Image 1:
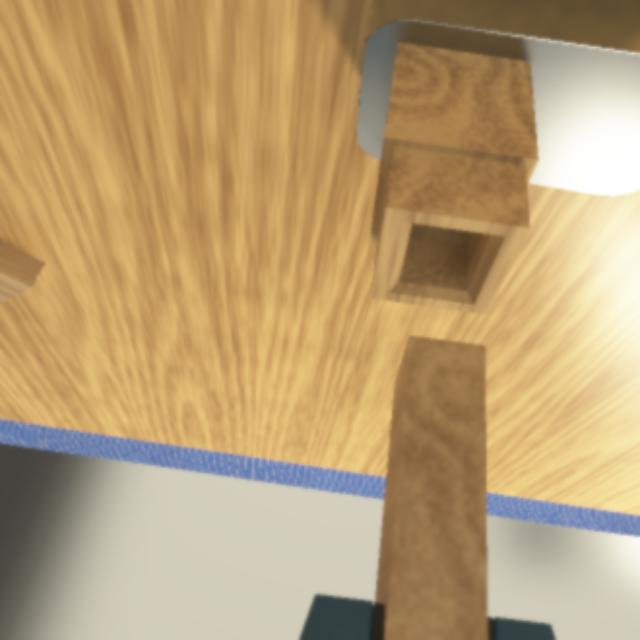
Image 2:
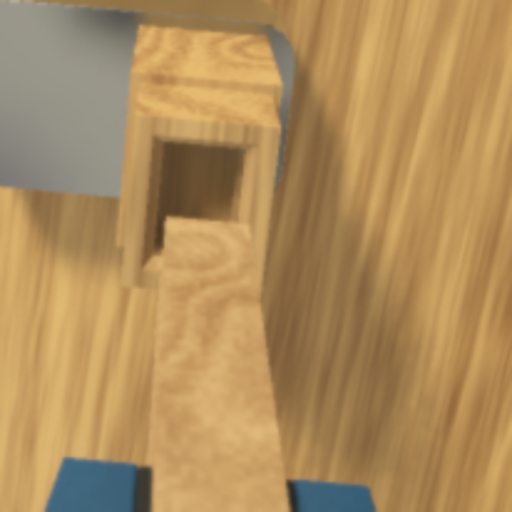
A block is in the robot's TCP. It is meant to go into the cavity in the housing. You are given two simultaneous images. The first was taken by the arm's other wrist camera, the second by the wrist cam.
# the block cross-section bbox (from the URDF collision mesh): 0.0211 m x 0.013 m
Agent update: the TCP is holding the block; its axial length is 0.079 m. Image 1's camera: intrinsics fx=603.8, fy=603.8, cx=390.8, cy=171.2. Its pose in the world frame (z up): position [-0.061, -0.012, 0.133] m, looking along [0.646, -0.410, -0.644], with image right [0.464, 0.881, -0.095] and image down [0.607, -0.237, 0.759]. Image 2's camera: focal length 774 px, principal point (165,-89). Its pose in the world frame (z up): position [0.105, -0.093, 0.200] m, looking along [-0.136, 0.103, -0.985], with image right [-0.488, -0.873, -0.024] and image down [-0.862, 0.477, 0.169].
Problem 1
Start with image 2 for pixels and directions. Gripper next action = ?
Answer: It's lined up and straight, so slide it straight in.
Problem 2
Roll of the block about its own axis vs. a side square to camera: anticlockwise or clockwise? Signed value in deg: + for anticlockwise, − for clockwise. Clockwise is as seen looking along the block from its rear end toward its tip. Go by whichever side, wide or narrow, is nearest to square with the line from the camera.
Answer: -7
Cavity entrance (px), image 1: (441,266)
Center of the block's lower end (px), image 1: (436,364)
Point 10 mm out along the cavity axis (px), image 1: (439,311)
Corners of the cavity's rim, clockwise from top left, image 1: (412,229), (492,240), (466,299), (397,289)
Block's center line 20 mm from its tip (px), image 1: (431,485)
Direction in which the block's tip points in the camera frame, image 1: [0.09, -0.76, 0.64]
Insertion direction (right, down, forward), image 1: [0.10, -0.76, 0.64]
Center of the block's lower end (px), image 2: (201,280)
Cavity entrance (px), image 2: (199,208)
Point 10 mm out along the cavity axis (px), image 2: (200,240)
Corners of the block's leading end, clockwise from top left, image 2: (166,216), (249,224), (235,343), (155,335)
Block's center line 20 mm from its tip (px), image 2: (204,376)
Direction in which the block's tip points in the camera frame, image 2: [0.03, -0.17, 0.99]
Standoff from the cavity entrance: 20.7 mm
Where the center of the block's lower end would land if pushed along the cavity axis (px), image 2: (199,209)
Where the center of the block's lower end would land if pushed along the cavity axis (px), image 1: (441,266)
